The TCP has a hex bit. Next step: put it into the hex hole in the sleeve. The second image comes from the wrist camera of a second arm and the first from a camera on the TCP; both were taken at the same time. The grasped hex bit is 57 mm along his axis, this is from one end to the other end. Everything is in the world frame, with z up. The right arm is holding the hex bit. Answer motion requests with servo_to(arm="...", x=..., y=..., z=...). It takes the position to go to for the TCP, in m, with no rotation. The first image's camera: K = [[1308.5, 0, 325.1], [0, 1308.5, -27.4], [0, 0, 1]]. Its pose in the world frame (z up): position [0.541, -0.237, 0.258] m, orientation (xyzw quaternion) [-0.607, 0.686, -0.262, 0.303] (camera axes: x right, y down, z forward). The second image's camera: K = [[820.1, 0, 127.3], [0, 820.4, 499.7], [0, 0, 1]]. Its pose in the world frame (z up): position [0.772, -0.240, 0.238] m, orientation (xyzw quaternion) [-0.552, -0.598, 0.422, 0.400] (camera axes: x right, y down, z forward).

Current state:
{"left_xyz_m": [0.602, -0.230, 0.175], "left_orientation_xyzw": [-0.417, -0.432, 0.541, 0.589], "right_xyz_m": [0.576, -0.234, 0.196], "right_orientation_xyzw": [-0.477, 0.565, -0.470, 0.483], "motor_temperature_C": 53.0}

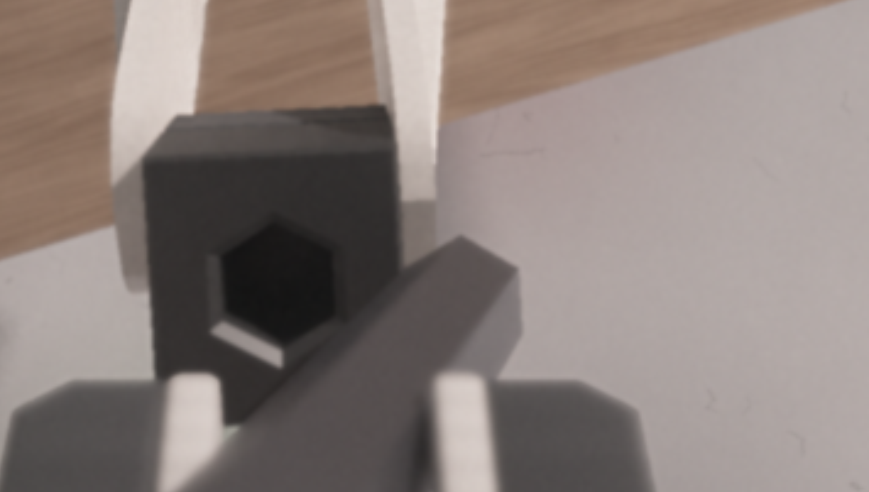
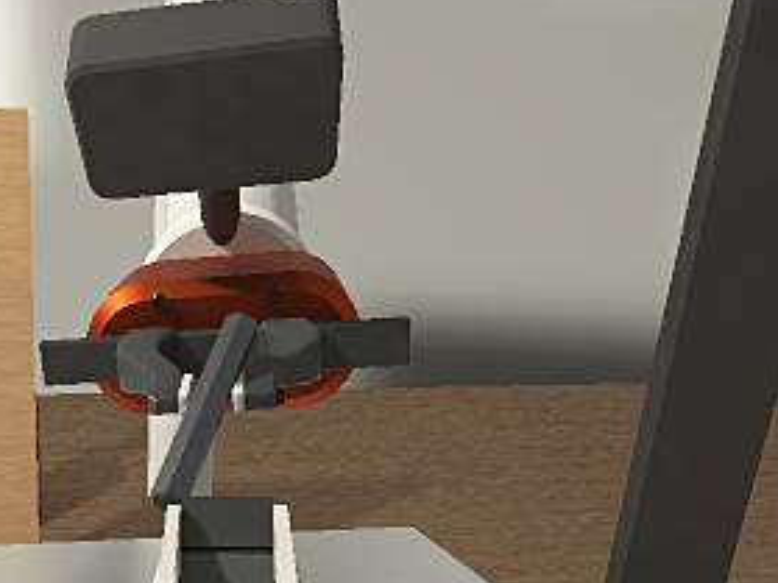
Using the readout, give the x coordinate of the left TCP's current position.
0.602 m

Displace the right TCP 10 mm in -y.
servo_to(arm="right", x=0.576, y=-0.244, z=0.196)

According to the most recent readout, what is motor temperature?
53.0 C
